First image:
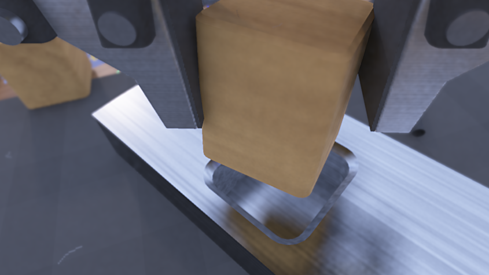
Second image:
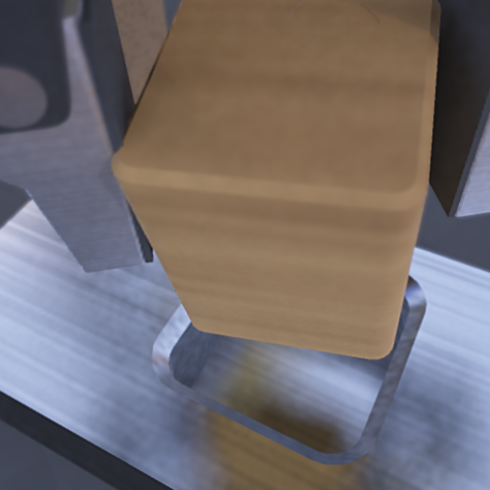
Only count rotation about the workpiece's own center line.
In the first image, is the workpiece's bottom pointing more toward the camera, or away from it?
Away
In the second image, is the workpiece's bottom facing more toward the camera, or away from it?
Away
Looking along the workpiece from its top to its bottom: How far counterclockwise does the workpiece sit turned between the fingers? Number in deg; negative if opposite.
-22
